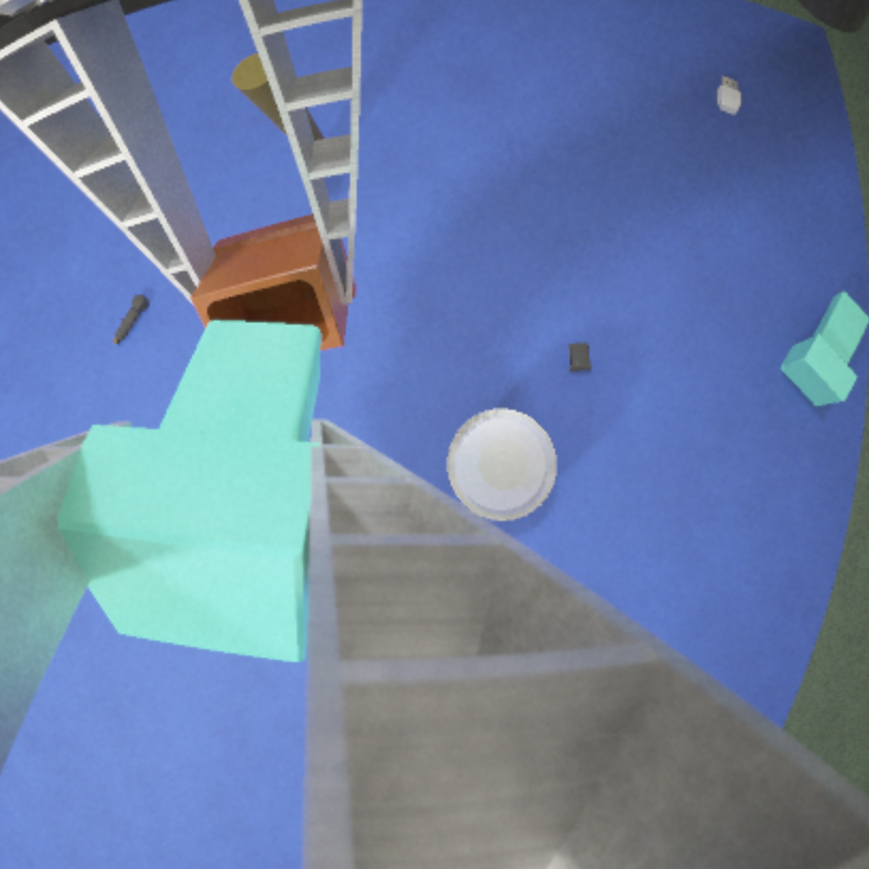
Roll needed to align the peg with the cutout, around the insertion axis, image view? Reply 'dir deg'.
ccw 17.5
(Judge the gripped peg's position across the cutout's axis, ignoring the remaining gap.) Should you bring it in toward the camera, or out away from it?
Out away from it
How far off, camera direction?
4 mm too close to the camera.
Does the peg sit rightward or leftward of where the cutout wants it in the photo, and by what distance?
Rightward, 2 mm
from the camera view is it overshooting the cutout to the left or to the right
to the right
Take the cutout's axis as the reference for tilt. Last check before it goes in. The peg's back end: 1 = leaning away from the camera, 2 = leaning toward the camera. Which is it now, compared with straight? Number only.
1
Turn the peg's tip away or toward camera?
away
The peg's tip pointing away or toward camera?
toward
